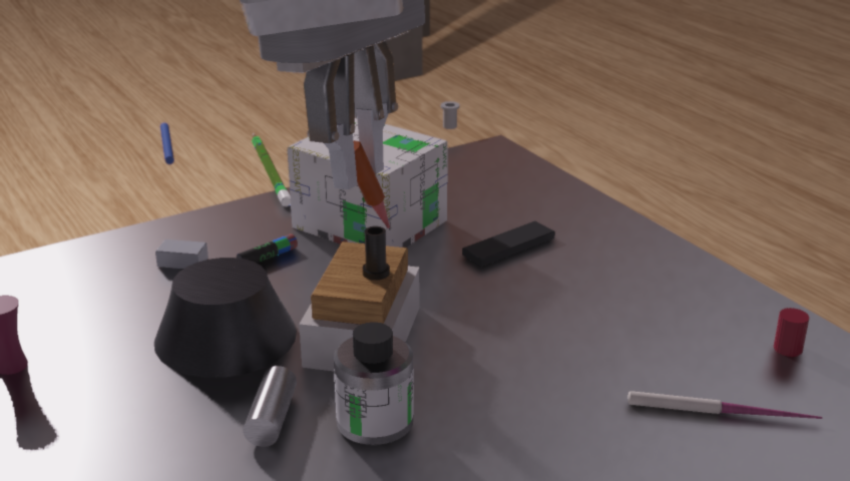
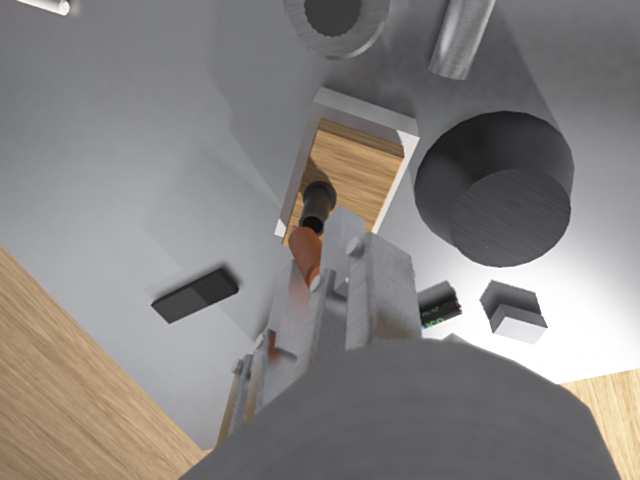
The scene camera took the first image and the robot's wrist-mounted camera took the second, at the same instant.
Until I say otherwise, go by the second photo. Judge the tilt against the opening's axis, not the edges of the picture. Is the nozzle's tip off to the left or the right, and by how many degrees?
The left, 12.7°
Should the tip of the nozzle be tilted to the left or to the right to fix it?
The tip should be tilted to the right.
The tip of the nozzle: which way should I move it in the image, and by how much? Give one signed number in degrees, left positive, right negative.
-12.7°
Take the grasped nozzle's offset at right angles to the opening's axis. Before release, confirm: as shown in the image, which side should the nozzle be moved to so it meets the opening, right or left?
Right
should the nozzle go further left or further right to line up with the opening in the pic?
further right
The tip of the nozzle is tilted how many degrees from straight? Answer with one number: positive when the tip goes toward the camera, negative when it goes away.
-21.5°
